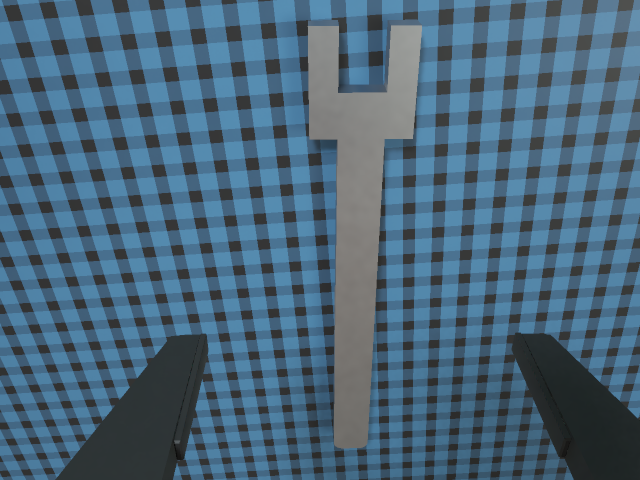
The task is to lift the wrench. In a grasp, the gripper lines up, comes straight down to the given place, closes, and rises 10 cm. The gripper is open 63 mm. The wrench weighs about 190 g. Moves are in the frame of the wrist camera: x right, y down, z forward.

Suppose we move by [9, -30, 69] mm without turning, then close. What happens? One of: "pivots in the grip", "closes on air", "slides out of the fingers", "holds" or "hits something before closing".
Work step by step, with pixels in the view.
Open fingertips: [276, 211] and [469, 211]
Their height above the table: 11 mm
Way in: clear.
Between the pads: nothing. They close 3 mm short of it.
Answer: closes on air
